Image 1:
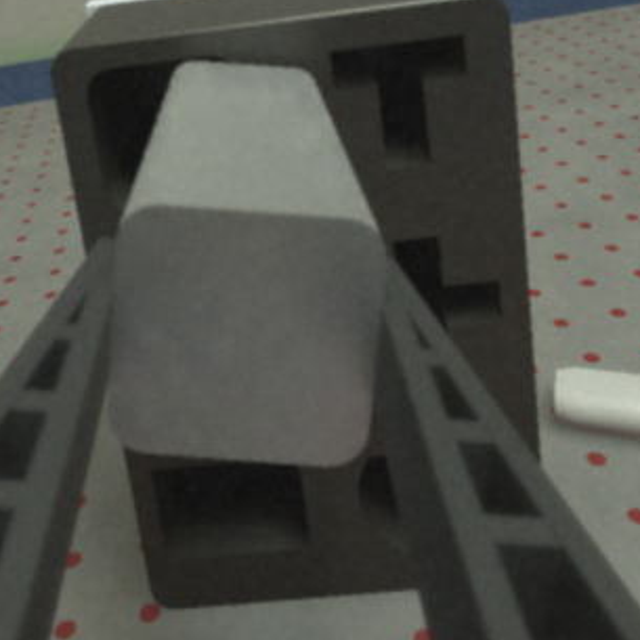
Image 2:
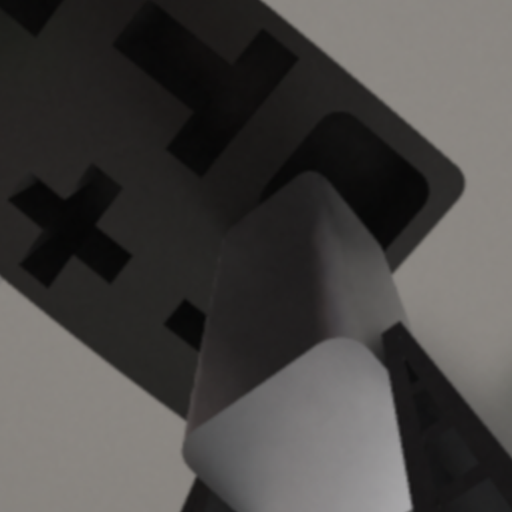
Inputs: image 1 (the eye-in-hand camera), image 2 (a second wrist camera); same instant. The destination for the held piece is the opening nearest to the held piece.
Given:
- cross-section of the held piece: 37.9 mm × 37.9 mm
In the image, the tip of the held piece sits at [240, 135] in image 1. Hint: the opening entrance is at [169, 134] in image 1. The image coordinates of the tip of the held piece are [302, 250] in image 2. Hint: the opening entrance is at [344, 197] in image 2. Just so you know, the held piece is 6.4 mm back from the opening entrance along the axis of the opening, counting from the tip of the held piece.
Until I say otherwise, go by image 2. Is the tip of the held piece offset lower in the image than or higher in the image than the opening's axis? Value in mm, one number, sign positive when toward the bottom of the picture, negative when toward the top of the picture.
14.8

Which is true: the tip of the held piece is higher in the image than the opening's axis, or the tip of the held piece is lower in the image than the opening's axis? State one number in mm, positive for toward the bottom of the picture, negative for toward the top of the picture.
14.8

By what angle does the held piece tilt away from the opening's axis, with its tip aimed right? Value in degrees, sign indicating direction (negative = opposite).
-2

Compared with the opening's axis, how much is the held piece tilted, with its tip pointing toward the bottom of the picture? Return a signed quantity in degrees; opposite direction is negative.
-4

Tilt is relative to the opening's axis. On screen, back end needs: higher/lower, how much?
Higher, 4°

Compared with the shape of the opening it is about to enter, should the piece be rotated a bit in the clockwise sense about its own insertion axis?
No

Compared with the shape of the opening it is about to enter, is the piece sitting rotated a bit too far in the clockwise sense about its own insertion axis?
Yes

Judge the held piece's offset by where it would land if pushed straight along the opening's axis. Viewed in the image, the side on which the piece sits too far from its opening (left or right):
Left

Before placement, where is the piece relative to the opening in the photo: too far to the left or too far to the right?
It's too far to the left.
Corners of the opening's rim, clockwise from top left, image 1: [82, 71], [234, 52], [255, 196], [108, 213]
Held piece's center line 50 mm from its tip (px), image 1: [241, 201]
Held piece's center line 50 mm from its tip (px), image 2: [310, 322]
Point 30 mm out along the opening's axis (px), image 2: [350, 220]
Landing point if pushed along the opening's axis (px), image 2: [302, 244]
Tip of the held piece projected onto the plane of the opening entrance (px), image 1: [240, 127]
